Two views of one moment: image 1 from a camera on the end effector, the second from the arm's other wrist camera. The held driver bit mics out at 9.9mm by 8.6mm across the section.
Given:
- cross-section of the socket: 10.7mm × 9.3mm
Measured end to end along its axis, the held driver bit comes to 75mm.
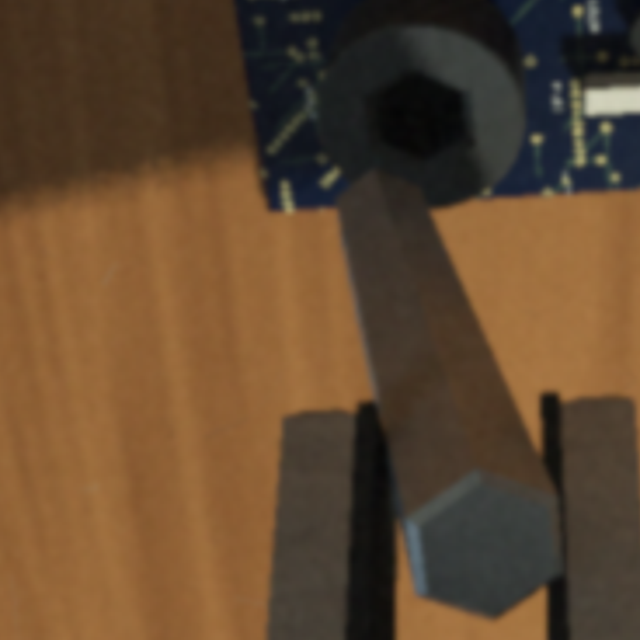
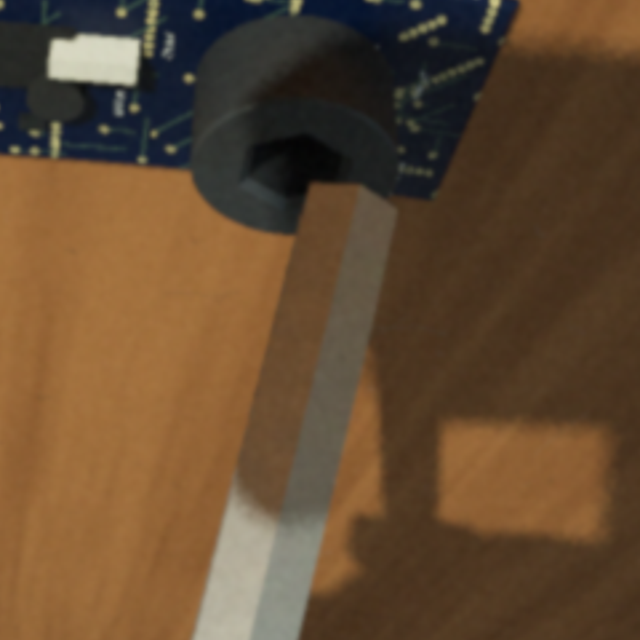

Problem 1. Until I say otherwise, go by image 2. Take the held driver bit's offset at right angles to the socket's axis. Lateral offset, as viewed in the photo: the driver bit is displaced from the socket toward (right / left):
Right
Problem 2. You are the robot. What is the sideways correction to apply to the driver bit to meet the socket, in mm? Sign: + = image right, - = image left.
-5 mm
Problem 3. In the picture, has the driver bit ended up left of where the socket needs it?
No
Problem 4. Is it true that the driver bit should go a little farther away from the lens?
Yes
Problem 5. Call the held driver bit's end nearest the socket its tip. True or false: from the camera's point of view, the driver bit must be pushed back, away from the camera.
True
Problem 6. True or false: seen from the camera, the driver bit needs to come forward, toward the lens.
False
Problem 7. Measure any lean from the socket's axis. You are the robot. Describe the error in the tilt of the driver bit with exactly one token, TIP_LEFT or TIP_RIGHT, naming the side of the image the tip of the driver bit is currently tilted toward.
TIP_RIGHT
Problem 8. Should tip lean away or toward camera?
away
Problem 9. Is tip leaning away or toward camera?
toward
